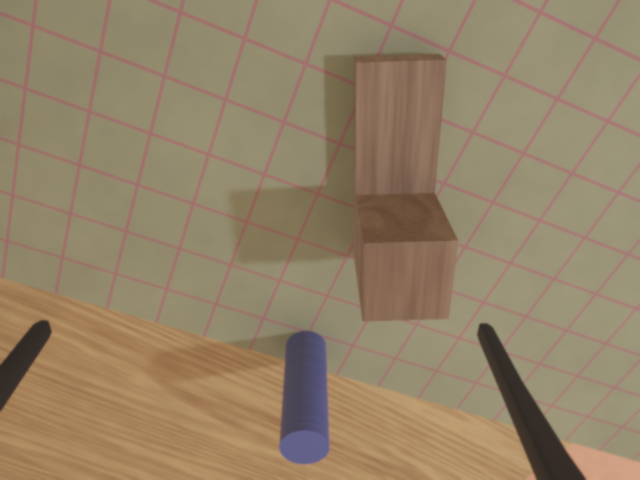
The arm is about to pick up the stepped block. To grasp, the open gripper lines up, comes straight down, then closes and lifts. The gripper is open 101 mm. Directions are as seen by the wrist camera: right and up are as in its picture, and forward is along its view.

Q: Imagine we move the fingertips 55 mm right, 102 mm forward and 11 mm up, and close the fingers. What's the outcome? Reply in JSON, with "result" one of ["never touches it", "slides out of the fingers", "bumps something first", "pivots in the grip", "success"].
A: {"result": "never touches it"}

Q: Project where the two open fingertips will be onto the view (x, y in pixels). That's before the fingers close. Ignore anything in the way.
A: [300, 262] and [532, 264]

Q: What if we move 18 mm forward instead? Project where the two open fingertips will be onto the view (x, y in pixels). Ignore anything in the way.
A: [85, 315] and [457, 318]

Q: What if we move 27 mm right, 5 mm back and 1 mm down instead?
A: [160, 333] and [602, 336]

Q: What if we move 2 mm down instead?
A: [50, 335] and [477, 338]

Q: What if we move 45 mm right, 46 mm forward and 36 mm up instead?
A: [262, 193] and [571, 196]

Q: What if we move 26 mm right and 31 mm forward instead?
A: [192, 309] and [533, 311]

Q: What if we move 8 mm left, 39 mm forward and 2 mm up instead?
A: [89, 298] and [414, 300]

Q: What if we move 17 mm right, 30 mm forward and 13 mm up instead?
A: [162, 265] and [505, 268]
